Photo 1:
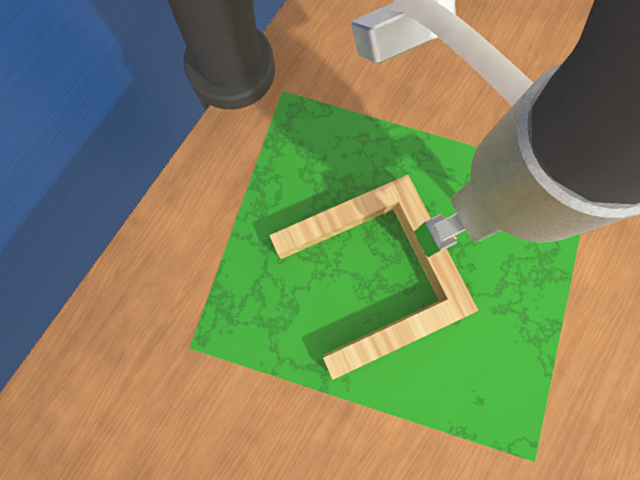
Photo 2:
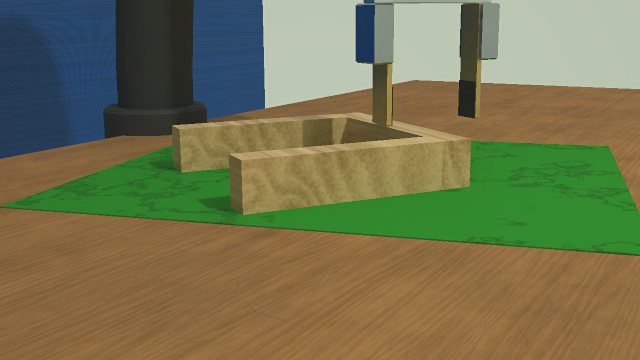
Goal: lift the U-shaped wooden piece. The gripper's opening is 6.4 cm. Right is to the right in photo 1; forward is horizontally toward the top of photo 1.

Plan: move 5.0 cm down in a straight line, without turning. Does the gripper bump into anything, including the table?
Yes
